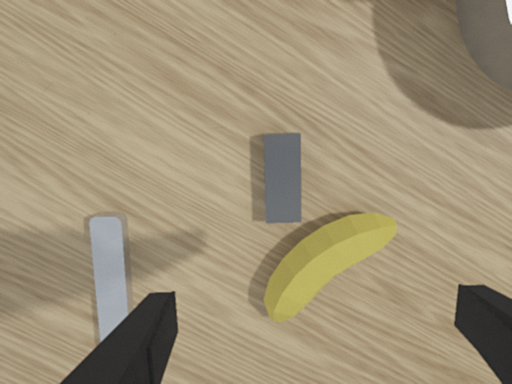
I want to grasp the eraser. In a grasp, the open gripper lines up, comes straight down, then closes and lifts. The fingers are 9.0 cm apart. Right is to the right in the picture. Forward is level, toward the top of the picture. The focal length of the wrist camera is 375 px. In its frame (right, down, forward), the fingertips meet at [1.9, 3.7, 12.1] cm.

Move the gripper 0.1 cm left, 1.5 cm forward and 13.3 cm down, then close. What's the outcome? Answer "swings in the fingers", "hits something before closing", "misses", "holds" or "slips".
holds
